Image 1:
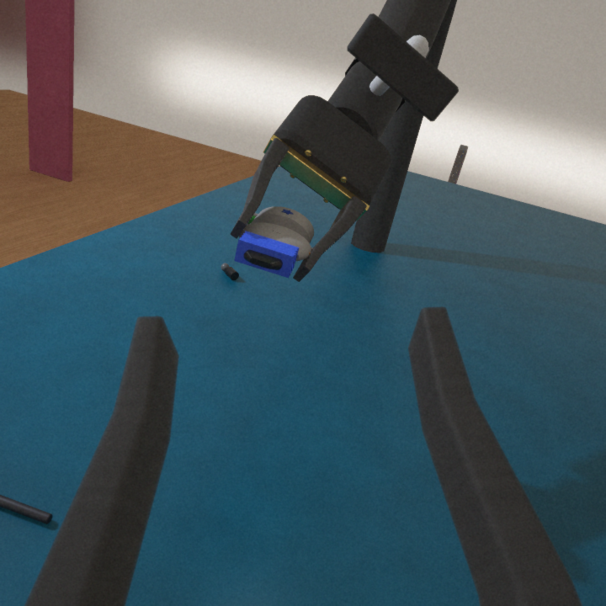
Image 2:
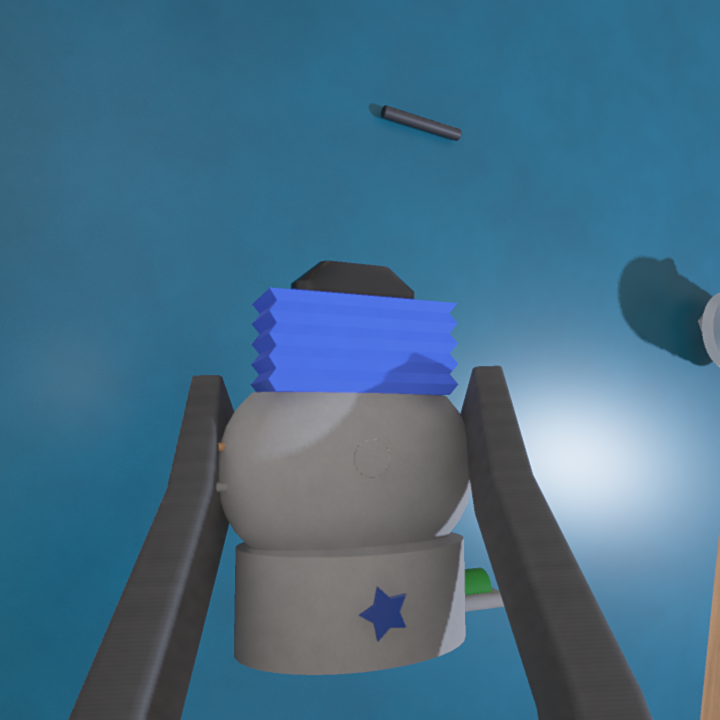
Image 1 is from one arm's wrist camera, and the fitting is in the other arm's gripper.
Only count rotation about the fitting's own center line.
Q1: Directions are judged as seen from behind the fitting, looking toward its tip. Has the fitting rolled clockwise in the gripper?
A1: Yes
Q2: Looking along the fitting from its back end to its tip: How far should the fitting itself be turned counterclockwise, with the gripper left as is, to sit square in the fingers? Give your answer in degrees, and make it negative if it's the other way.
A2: 20
